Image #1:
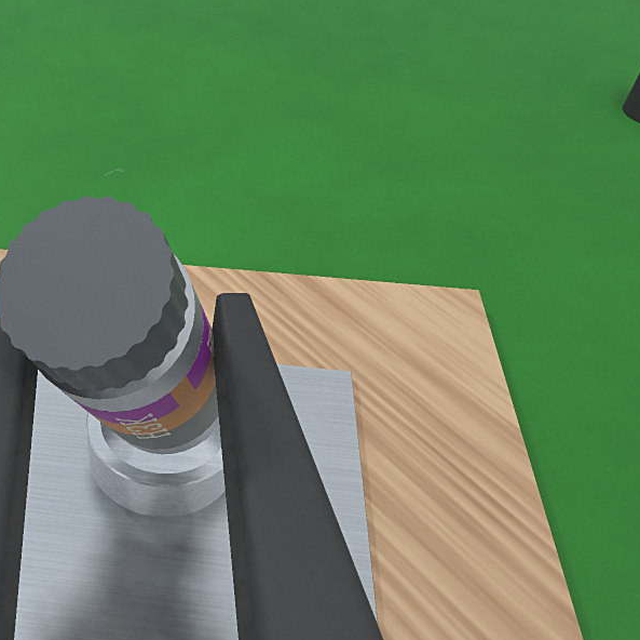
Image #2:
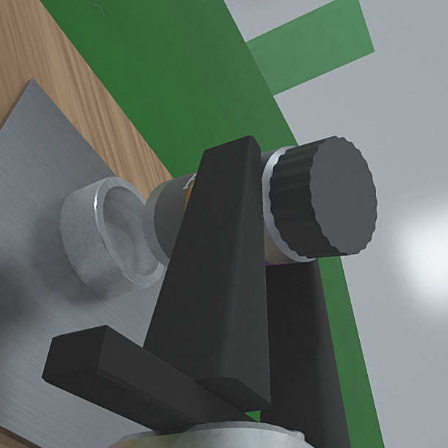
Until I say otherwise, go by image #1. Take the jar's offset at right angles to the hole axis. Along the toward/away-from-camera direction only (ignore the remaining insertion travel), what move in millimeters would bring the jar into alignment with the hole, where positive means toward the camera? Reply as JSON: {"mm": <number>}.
{"mm": -6}
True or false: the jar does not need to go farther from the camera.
False
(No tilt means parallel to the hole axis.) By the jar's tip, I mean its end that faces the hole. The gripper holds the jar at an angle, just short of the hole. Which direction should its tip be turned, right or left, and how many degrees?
Left, 13 degrees
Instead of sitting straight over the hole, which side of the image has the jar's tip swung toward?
Right
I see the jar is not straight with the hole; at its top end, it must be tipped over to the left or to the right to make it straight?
It must be tipped to the right.
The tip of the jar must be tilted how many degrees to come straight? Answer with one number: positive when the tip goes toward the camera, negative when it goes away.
+26°
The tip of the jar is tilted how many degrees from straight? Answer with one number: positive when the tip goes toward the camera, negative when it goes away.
-26°
